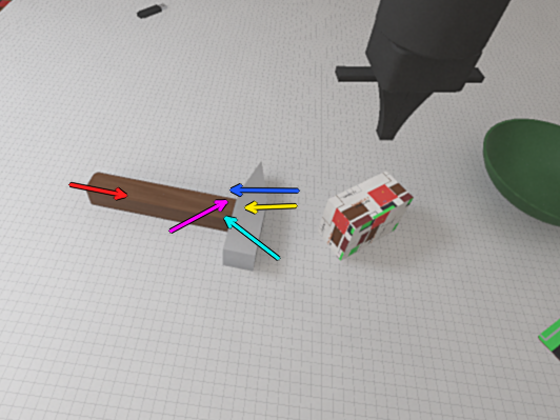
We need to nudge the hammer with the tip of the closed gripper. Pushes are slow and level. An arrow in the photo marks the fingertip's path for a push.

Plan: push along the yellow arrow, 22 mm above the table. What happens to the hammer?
It slides, and turns counterclockwise by about 20° (seen from above).
